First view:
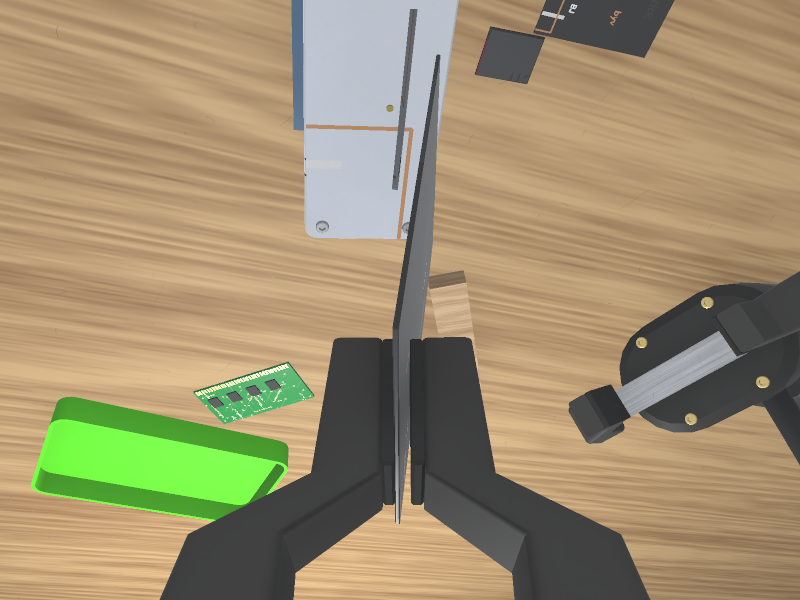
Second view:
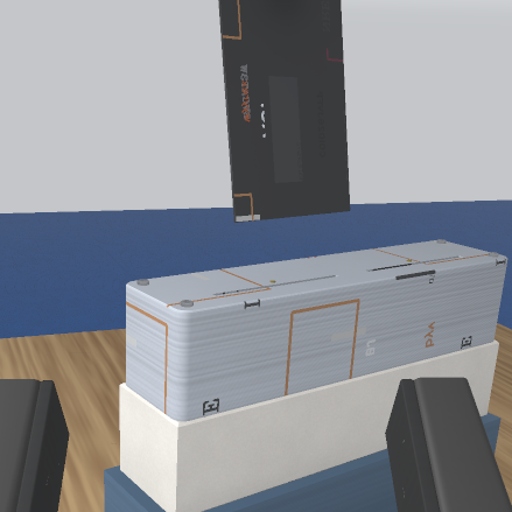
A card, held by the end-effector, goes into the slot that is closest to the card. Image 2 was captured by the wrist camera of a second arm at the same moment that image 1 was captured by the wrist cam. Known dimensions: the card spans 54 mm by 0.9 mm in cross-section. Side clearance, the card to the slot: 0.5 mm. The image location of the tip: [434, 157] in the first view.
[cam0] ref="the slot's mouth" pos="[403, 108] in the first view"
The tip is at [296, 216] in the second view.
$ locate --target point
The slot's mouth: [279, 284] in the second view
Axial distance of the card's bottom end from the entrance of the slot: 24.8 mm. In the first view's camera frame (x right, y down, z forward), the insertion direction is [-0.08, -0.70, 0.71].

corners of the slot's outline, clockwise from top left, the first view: [409, 10], [417, 11], [398, 188], [391, 188]
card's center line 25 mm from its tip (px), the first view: [426, 217]
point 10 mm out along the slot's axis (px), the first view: [406, 127]
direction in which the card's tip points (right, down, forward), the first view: [0.12, -0.69, 0.71]
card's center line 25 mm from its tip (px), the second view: [291, 139]
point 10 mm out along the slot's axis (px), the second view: [281, 256]
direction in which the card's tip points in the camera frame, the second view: [0.08, 0.98, 0.17]
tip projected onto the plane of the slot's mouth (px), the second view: [290, 288]
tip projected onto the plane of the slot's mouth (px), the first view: [423, 107]
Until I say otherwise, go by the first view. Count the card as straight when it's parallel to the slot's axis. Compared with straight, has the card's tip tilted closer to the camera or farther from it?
Farther from the camera.
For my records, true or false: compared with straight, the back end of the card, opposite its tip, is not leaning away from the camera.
True
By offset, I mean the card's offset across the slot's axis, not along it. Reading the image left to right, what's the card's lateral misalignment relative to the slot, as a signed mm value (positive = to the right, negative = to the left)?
+5.5 mm
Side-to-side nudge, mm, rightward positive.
-5.5 mm
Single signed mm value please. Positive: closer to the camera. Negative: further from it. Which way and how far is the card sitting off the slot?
-1.2
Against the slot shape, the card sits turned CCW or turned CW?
CCW
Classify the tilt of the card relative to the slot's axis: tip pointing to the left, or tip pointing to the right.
right
